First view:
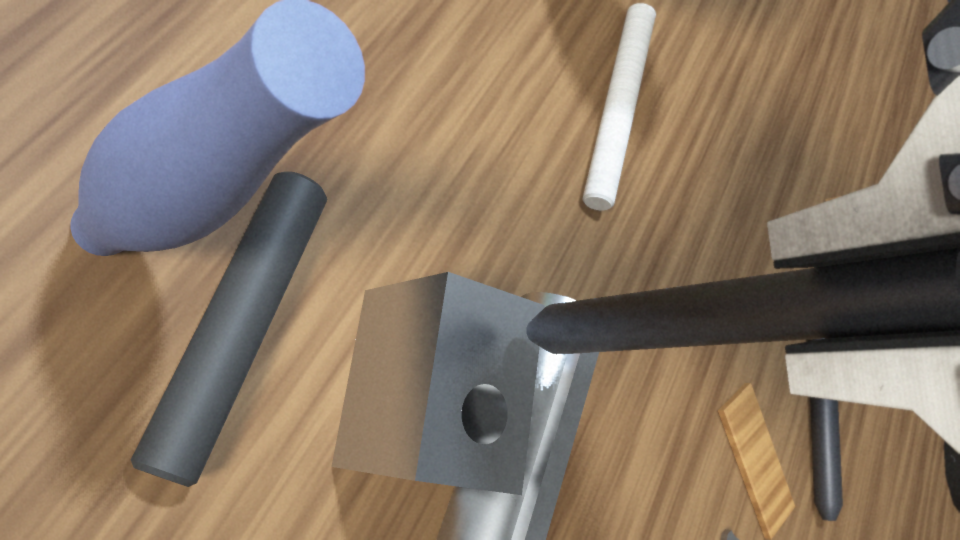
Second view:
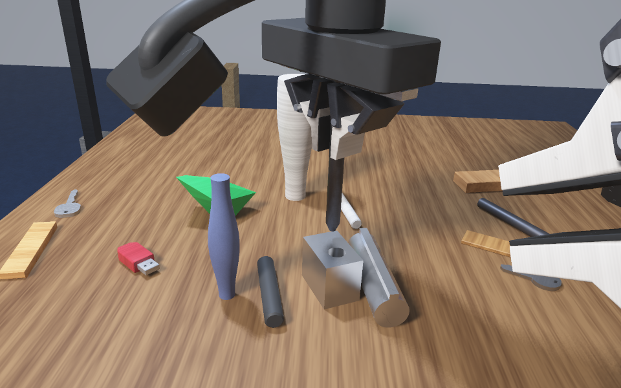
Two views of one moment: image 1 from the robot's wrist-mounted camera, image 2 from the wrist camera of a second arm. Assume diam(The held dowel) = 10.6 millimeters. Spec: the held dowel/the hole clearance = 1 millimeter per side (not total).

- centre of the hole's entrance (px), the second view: [336, 252]
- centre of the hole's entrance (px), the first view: [485, 414]
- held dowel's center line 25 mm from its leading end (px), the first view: [625, 322]
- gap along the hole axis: 7 mm
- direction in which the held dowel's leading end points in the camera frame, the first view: [-0.62, 0.13, 0.77]
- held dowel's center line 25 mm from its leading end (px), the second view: [334, 199]
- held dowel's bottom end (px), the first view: [535, 331]
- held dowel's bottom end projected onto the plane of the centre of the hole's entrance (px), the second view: [331, 238]
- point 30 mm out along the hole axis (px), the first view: [589, 417]
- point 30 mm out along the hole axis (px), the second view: [339, 215]
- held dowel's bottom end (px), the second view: [332, 229]
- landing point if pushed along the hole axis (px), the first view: [512, 333]
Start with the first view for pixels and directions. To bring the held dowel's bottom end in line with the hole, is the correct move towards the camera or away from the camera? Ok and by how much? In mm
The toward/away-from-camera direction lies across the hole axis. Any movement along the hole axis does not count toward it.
9 mm towards
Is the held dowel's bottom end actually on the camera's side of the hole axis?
no
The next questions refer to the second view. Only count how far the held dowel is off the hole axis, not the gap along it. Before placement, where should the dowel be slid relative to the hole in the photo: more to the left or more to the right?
It should be slid more to the right.
